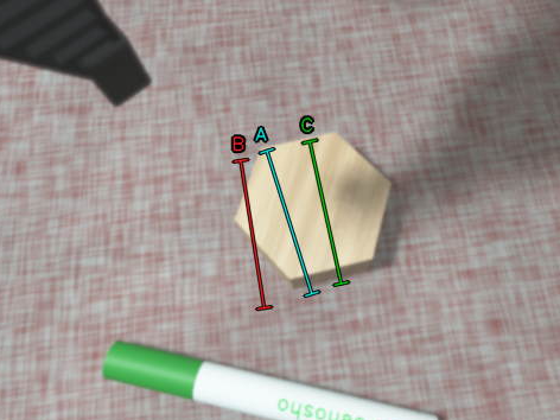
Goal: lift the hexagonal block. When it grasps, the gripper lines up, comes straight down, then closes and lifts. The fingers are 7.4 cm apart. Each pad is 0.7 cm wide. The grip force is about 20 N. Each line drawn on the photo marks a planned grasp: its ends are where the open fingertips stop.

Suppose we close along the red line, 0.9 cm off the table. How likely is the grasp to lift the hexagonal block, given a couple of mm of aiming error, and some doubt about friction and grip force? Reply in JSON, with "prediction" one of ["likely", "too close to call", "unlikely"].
{"prediction": "unlikely"}
